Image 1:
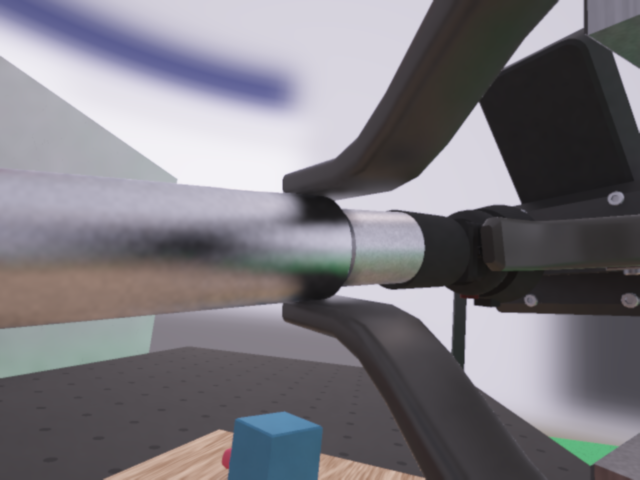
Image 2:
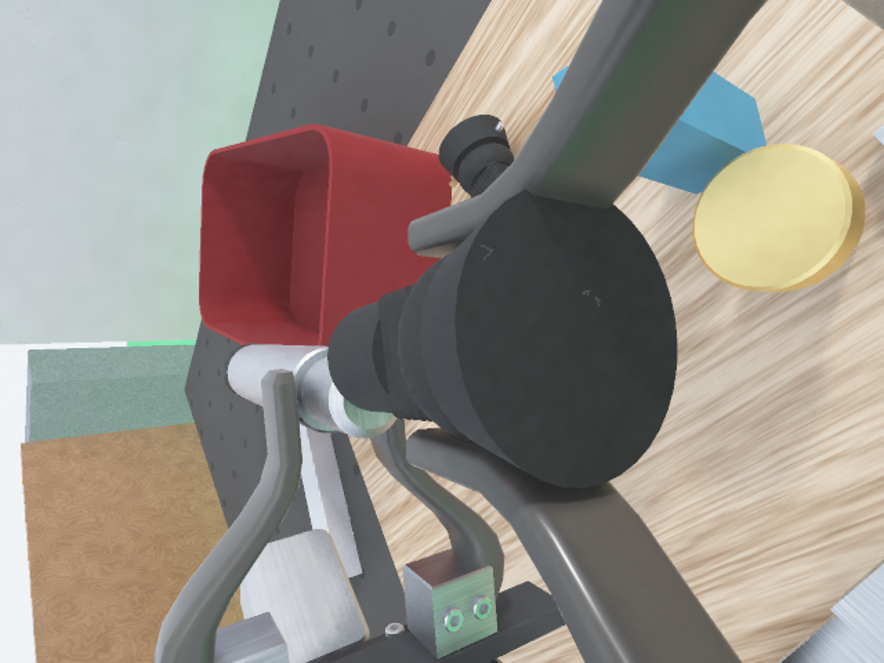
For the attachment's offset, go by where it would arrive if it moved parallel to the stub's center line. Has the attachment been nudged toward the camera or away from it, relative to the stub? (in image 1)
Away from it

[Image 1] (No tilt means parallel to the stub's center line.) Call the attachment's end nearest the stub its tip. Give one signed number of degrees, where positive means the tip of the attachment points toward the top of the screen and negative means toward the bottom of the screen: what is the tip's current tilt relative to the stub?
2

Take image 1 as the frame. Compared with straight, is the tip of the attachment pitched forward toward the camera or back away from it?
The tip is pitched forward toward the camera.
